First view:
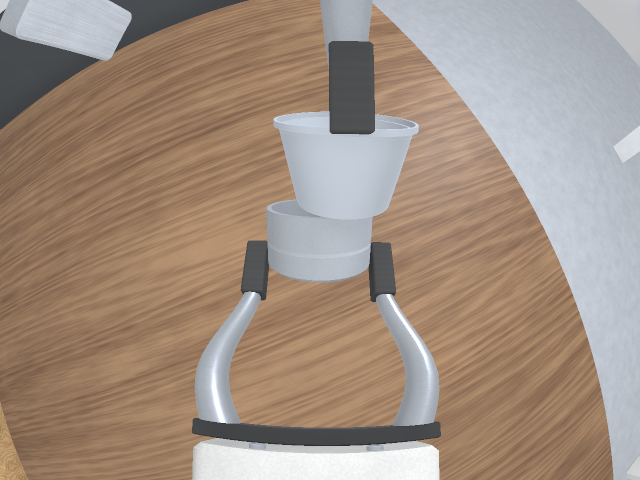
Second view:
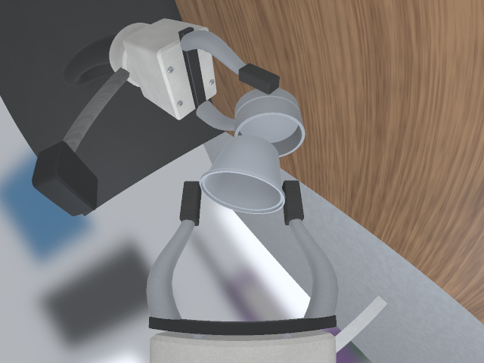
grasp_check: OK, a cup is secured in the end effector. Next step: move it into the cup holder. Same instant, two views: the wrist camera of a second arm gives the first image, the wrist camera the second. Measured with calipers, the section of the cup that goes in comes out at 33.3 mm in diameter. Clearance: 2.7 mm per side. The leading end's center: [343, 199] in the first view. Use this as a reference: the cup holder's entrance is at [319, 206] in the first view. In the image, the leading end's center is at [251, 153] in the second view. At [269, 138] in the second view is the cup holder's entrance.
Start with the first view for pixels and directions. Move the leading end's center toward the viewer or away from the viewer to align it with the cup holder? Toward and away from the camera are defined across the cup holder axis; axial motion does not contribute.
away

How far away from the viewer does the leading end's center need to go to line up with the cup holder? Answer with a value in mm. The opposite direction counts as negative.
11

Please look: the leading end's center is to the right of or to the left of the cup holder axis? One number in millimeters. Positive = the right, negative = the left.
9

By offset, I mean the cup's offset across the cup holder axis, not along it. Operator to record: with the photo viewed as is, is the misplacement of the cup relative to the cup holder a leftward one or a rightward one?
Rightward

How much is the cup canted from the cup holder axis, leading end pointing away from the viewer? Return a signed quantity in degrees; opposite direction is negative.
13
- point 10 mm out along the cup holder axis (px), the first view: [320, 182]
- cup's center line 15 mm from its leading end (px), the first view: [344, 159]
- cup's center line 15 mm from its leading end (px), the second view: [246, 173]
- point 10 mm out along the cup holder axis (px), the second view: [271, 151]
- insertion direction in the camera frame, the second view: [-0.01, -0.87, 0.50]
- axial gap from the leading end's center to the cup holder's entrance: 5 mm
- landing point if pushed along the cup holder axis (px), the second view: [251, 147]
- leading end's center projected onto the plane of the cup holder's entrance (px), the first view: [342, 212]

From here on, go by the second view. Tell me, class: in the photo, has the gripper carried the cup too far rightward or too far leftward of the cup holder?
It has carried it too far leftward.

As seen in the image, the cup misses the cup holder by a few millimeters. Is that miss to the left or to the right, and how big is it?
To the left, 12 mm
